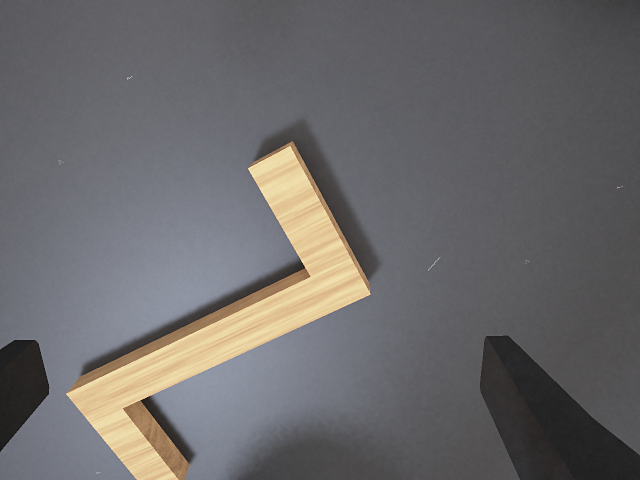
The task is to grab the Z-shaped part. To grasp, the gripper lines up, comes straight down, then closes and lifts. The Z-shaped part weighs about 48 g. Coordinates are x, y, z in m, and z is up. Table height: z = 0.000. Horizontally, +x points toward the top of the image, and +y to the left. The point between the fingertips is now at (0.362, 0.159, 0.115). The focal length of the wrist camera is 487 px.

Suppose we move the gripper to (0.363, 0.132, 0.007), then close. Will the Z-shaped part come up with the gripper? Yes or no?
Yes

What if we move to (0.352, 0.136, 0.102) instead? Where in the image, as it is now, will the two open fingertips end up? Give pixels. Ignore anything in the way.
(158, 368) and (549, 366)

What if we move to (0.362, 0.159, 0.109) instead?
(53, 353) and (474, 350)

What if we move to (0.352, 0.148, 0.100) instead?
(116, 365) and (501, 362)
